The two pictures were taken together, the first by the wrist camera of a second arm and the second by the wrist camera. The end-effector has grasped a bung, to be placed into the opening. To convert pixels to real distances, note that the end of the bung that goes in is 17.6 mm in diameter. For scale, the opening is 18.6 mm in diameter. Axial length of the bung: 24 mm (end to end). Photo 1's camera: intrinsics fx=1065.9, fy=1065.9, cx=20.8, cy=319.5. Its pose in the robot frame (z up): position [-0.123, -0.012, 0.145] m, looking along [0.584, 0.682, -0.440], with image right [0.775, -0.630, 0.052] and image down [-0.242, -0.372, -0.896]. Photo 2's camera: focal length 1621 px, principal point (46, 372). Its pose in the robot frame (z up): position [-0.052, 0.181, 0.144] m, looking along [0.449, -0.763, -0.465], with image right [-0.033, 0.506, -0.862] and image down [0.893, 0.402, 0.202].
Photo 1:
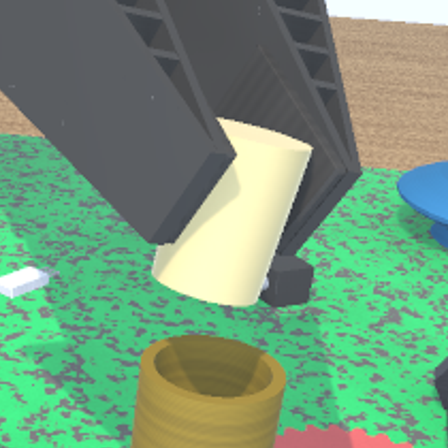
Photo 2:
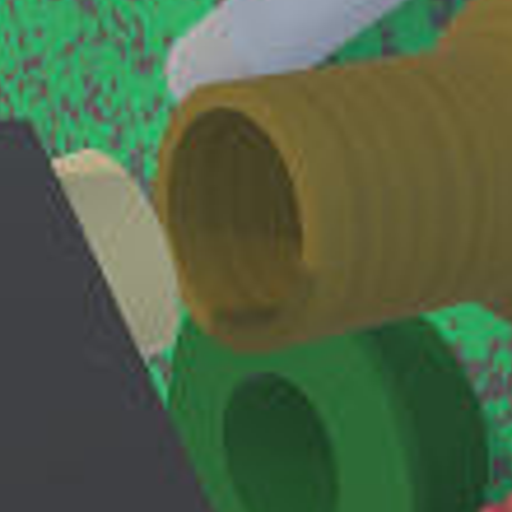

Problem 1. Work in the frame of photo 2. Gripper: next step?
Swing the bung's back end 10 degrees toward the top of the picture and 6 degrees to the near side, pivoting on its leading end. Shift the bung 0.8 mm toward the top of the picture and 3.4 mm to the far side. Then guide it straight in.
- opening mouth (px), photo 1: (212, 367)
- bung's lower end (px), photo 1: (204, 285)
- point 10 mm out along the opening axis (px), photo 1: (221, 310)
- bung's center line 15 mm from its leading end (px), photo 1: (231, 191)
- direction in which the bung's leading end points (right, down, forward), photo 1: [-0.22, 0.92, 0.33]
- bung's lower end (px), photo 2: (120, 252)
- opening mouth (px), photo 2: (230, 220)
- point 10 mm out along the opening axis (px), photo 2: (129, 239)
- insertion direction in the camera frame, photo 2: [0.86, -0.20, 0.46]
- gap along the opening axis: 13.1 mm
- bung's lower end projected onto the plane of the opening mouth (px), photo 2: (256, 225)
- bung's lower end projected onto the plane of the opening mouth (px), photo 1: (193, 360)
